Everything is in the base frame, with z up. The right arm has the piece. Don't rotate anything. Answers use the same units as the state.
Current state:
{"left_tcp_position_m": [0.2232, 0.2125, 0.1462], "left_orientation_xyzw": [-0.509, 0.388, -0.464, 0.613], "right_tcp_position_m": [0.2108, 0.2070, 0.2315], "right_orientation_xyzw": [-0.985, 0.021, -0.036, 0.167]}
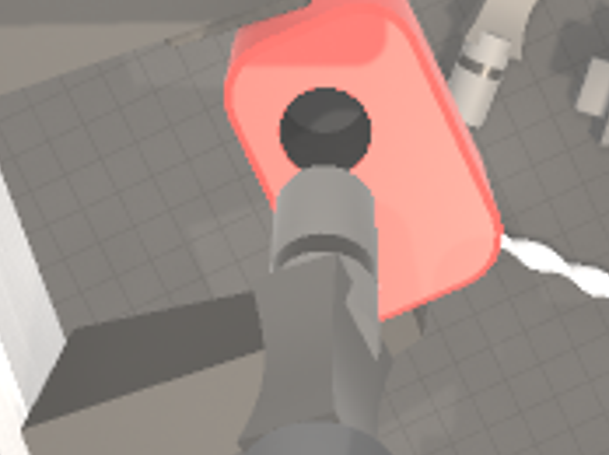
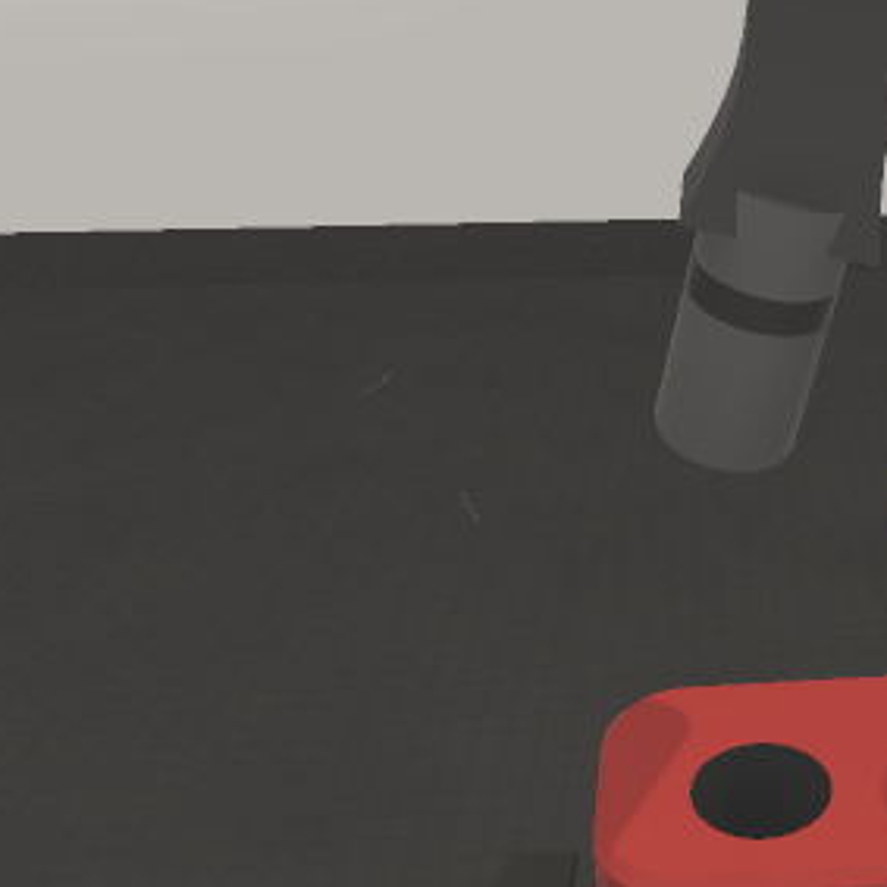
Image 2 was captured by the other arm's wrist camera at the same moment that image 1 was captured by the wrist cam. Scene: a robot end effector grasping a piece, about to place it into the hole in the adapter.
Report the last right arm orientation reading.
[-0.985, 0.021, -0.036, 0.167]
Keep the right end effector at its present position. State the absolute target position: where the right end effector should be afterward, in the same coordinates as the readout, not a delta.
[0.2108, 0.2070, 0.2315]
